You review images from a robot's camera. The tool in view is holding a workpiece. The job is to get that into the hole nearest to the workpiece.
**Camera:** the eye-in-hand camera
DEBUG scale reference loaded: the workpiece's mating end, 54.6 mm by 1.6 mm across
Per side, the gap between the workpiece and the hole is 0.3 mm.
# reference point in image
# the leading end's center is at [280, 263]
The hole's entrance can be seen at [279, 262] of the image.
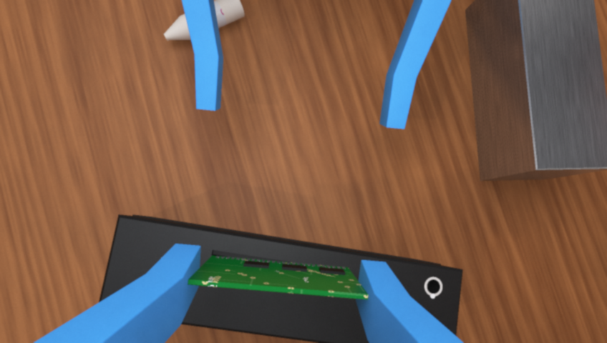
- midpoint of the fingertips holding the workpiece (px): [279, 273]
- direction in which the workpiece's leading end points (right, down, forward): [-0.04, 0.03, 1.00]
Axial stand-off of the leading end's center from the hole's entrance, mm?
Can't tell exactly from nearly end-on: probably 1 to 20 mm. A side view would help.
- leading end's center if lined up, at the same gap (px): [280, 263]
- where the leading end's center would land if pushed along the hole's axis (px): [279, 262]
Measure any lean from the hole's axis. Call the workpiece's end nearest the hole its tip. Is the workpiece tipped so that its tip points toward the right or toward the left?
Its tip points toward the right.
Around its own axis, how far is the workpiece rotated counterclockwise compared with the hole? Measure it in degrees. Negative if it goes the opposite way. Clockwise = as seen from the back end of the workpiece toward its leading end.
4
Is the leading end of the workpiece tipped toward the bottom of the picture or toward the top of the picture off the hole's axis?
up
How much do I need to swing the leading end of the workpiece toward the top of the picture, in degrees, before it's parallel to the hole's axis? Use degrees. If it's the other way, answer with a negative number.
-6
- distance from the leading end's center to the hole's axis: 0 mm
